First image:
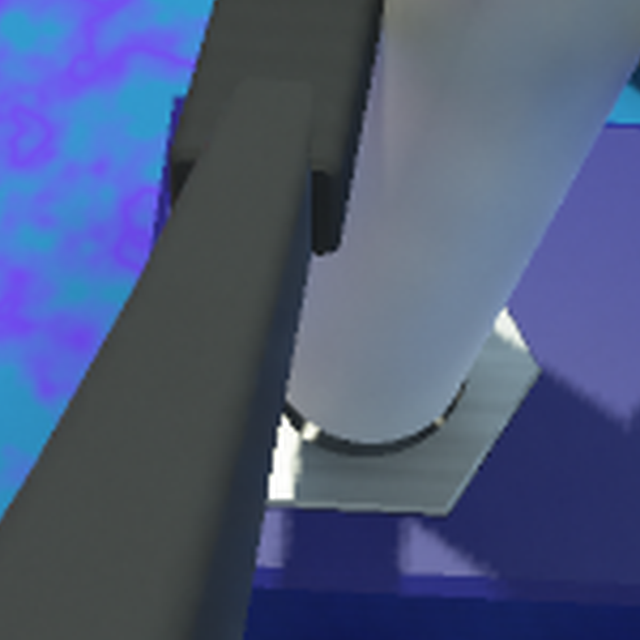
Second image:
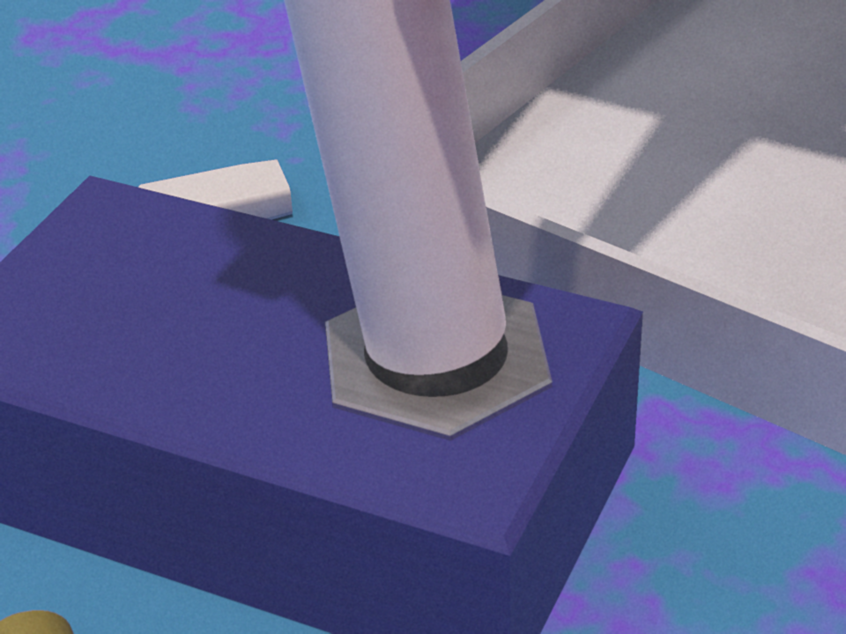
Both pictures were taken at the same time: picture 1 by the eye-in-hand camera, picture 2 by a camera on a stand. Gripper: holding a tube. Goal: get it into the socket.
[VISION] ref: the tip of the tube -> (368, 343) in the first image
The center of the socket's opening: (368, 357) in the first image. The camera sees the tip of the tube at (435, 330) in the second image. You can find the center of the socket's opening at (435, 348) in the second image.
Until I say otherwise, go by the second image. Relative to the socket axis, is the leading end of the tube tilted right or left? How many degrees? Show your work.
Leading end at (435, 330)
30 mm back along its center line: (392, 121)
If it were straight, that would be at (427, 128)
The difference has a component of 35.1 px left
At about 8.72 px/mm, that's 35.1 / 8.72 = 4.0 mm
Its top leans asin(4.0 / 30) = 8° that way, so its leading end points right
=> Right, 8 deg
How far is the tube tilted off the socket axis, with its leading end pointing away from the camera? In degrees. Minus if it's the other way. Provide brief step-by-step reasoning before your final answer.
If it were straight, the tube would be seen about 50° from end-on
It's seen about 55° from end-on
Its top leans 55 - 50 = 5° away from the camera, so its leading end points toward the camera
=> -5
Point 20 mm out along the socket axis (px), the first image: (372, 257)
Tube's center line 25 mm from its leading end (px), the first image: (422, 221)
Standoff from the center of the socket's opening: 3.0 mm
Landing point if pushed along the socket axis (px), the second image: (435, 348)
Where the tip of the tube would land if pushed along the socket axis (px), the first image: (368, 357)
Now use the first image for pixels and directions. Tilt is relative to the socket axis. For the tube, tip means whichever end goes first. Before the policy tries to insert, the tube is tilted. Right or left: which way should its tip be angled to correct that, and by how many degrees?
Right, 9 degrees
